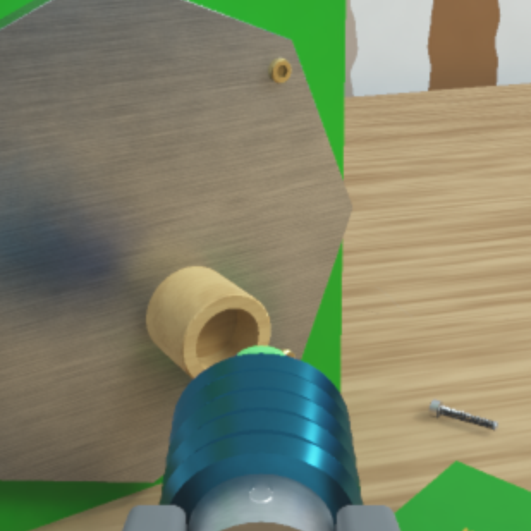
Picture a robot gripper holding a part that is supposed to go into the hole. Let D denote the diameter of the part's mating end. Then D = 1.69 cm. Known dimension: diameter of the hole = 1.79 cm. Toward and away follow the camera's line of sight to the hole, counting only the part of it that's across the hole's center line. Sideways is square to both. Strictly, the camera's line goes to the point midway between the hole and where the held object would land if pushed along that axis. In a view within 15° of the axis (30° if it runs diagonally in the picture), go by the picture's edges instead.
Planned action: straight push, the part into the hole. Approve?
Not yet. Tilt the part's tail end 23° up in the image and 21° farther from the camera, pivoting on its tip. Move the part 1.5 mm up in the image and 1.6 mm closer to the camera. Then slide it straight in.
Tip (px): [261, 376]
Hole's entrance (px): [228, 341]
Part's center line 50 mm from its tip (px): [261, 508]
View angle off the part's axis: 30°
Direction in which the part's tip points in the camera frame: [0.00, -0.45, 0.89]
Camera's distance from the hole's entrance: 22.8 cm
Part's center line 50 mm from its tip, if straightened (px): [393, 482]
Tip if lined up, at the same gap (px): [261, 367]
